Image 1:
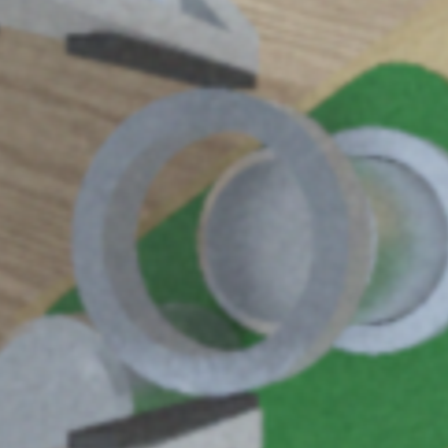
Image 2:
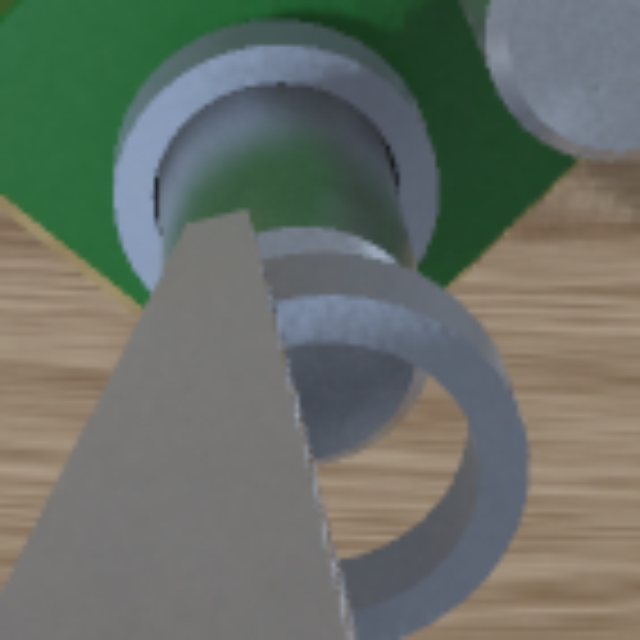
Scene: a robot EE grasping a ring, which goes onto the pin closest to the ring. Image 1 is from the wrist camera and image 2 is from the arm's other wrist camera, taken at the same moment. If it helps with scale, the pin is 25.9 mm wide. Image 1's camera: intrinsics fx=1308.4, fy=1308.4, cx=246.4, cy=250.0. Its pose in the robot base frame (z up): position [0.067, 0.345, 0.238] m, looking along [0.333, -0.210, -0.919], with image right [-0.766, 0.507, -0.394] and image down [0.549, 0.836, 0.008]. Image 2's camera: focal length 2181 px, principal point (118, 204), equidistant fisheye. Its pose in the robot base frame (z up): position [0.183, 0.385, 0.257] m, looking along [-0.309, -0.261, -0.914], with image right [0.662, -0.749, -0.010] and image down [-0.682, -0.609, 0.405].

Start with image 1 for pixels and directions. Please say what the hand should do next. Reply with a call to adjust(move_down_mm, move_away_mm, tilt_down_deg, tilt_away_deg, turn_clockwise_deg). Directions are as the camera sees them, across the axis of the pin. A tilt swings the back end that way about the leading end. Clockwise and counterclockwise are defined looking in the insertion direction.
adjust(-0.1, -0.4, 0, 0, 0)
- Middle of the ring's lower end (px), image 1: (233, 241)
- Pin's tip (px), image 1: (279, 240)
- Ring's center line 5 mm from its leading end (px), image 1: (216, 241)
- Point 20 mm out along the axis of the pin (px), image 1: (217, 241)
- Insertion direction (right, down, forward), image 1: [0.39, -0.01, 0.92]
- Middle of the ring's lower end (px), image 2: (314, 434)
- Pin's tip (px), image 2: (299, 359)
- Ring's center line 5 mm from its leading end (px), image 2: (318, 462)
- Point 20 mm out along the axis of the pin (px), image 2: (314, 468)
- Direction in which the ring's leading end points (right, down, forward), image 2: [0.01, -0.40, 0.91]
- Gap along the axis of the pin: 14.4 mm
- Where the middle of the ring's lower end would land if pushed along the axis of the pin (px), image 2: (303, 357)
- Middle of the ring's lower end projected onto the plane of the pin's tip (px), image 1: (277, 241)
